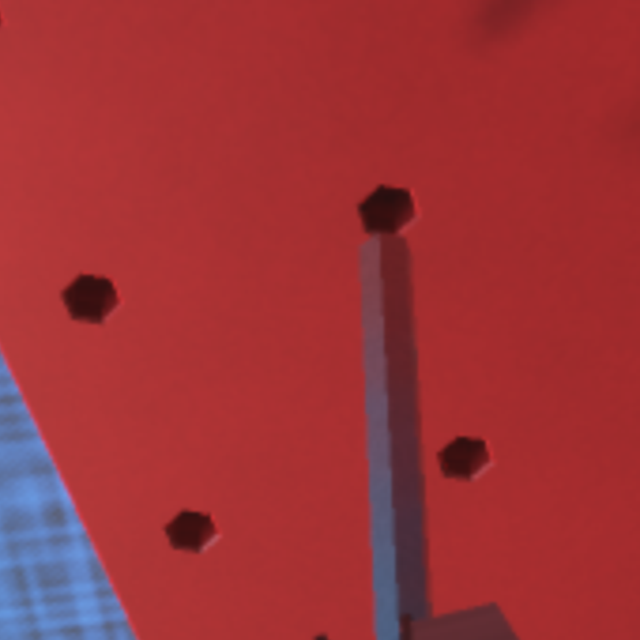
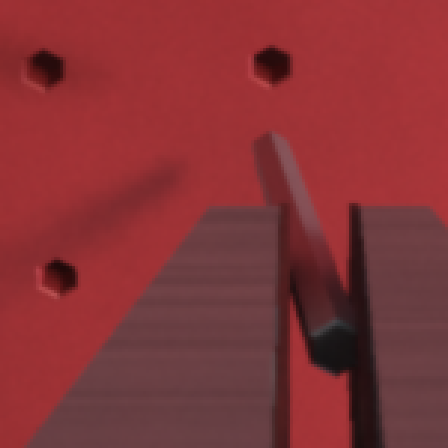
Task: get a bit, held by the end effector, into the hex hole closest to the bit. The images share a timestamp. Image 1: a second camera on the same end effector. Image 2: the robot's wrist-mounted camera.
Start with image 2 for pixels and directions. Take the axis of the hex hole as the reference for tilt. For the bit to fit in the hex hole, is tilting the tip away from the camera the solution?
No
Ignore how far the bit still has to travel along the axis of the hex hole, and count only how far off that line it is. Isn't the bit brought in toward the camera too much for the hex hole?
No
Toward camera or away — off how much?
4 mm away from the camera.
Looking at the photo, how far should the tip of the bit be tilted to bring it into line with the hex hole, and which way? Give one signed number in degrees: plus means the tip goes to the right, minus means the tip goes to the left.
5°
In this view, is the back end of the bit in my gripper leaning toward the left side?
No
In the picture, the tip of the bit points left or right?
left
